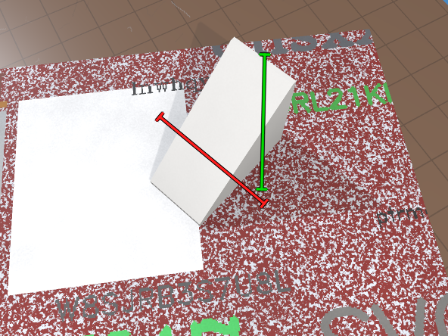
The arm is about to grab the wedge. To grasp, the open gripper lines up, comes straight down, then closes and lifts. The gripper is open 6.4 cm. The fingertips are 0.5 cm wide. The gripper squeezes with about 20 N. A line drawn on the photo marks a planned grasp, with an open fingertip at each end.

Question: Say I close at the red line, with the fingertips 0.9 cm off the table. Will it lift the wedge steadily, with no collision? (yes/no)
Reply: yes
